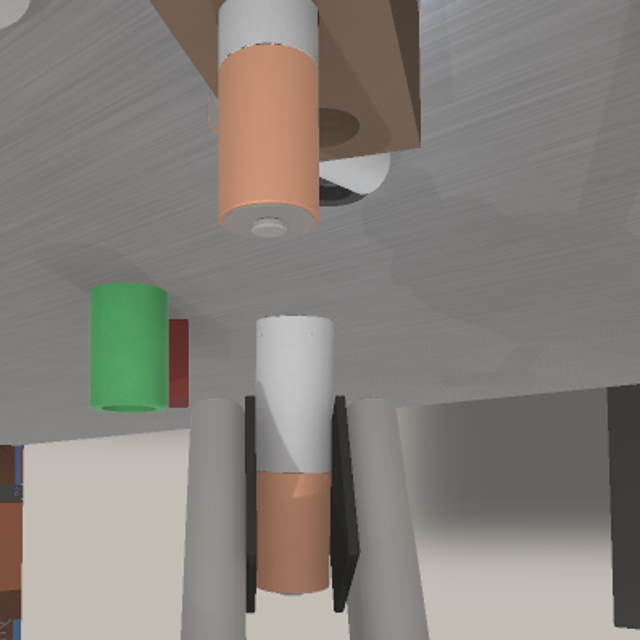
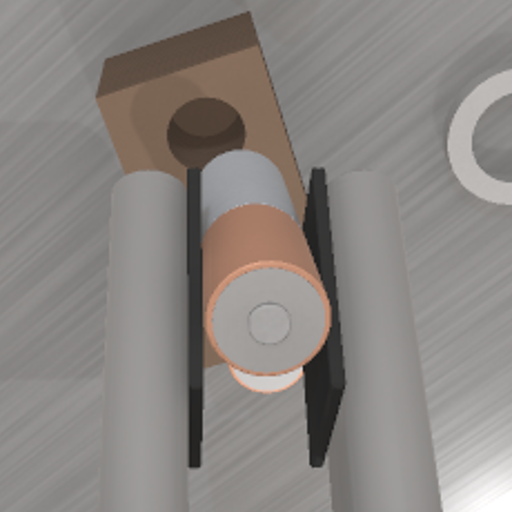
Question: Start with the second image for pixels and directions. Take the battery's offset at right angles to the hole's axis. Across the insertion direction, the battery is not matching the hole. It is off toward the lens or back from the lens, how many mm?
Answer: Toward the lens, 2.2 mm.

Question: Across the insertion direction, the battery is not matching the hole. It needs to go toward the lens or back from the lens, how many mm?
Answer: Back from the lens, 2.2 mm.

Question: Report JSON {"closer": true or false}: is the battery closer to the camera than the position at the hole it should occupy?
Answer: {"closer": true}

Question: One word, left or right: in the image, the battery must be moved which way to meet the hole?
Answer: left

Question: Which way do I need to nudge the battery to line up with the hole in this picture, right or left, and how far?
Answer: Left, 4.8 mm

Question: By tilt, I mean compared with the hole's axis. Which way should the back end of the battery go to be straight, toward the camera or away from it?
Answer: Away from the camera, by 6°.
